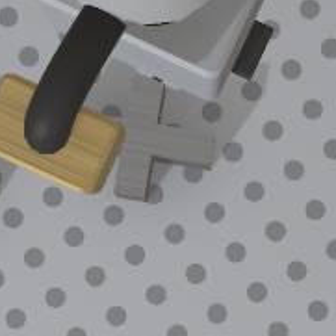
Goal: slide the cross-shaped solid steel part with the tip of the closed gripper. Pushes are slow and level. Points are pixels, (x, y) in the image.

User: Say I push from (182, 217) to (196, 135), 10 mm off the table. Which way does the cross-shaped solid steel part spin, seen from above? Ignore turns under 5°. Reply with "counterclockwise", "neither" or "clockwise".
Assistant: counterclockwise
